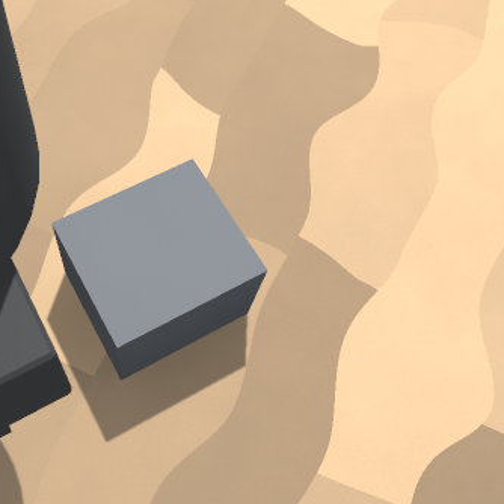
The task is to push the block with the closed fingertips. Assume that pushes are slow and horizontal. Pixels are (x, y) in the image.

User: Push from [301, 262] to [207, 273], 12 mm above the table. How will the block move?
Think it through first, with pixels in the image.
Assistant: In the image, it goes mostly left.
The center of mass is at [156, 271]. Projected to the push's height, it's at [155, 279].
The push's line passes through the center of mass.
Pushing left, through the center of mass, slides it with almost no turn.
Answer: It slides along with almost no turn.
